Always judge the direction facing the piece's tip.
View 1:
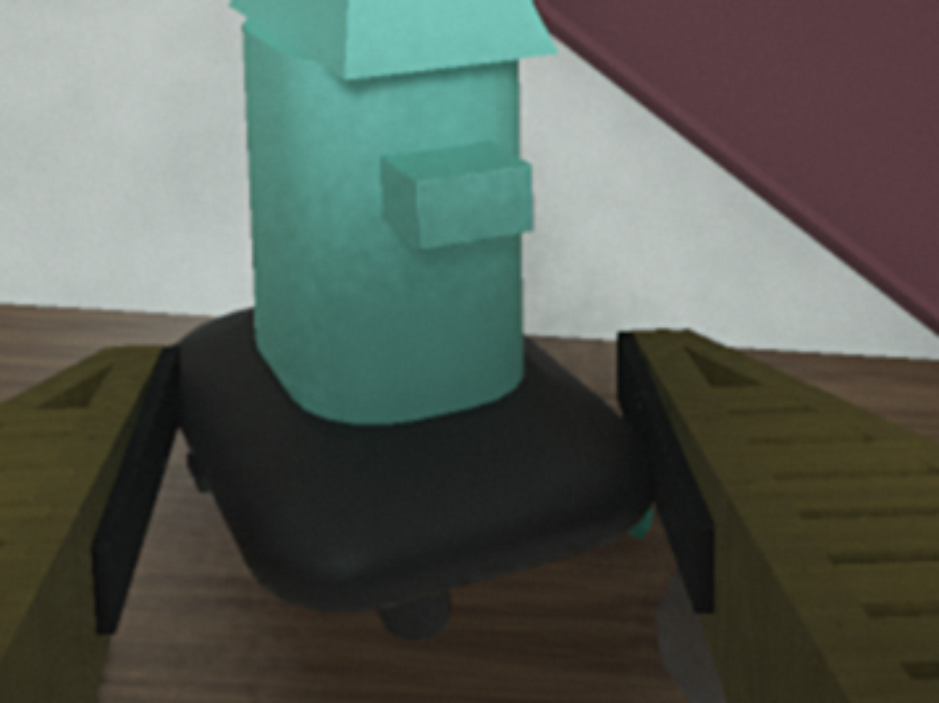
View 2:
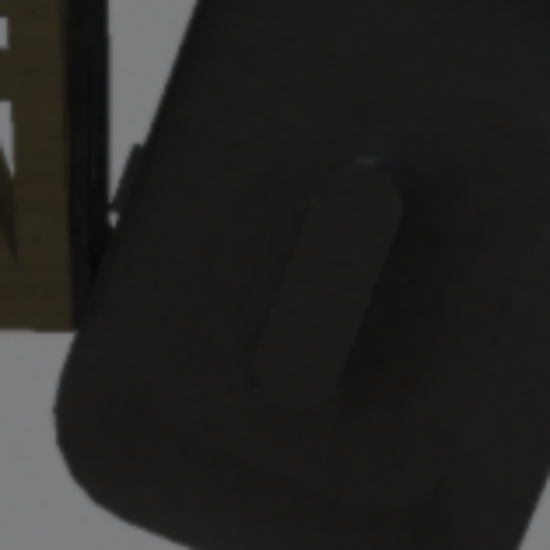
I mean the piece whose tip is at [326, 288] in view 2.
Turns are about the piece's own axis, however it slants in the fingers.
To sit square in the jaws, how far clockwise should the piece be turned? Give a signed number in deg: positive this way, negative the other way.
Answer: -21
